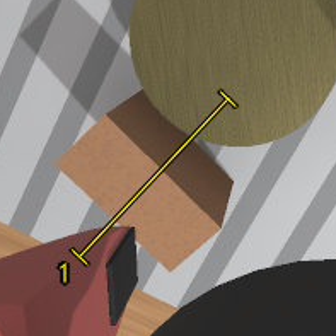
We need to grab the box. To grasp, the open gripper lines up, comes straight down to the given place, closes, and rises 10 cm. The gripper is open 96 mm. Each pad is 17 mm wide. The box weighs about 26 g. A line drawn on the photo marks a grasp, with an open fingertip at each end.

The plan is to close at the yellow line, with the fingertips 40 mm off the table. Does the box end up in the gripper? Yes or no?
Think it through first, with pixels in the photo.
Open fingertips: [79, 256] and [227, 99]
Way in: clear.
The fingers overlap it by 18 mm from their tips.
Width at the pads: 29 mm
Once gripped, the pads press on it head-on.
Weight: about 26 g
Center of mass: [155, 173], 1 mm horizontally from the middle of where it's gripped
The pads can hold that.
Answer: Yes
